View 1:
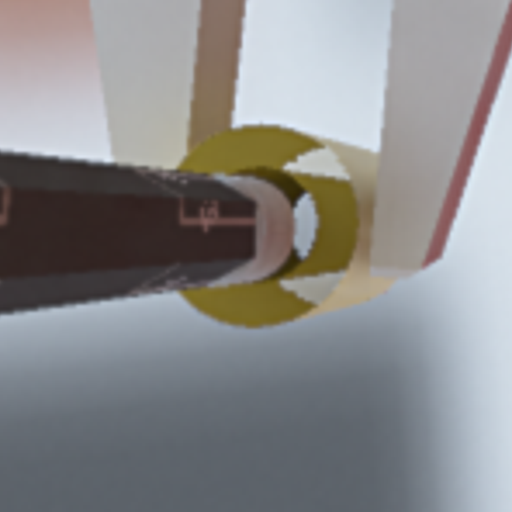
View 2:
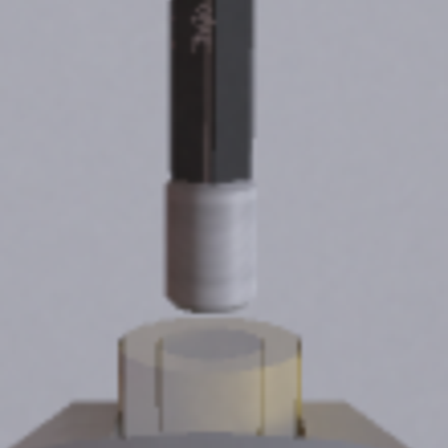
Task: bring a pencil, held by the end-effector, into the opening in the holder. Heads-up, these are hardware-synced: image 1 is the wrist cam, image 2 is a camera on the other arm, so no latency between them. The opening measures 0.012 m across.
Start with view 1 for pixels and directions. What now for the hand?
It's lined up and straight, so guide it straight in.
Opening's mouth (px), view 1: (257, 225)
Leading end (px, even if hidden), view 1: (246, 229)
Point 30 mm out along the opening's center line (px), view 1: (174, 224)
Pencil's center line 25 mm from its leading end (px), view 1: (175, 230)
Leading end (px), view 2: (210, 303)
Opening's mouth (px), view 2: (210, 343)
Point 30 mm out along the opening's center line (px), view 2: (211, 80)
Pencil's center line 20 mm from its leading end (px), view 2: (211, 129)
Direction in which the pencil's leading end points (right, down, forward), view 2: [0.00, 1.00, 0.06]
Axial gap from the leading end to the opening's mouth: 4.5 mm
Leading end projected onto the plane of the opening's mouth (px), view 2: (210, 341)
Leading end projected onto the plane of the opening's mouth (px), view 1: (257, 229)
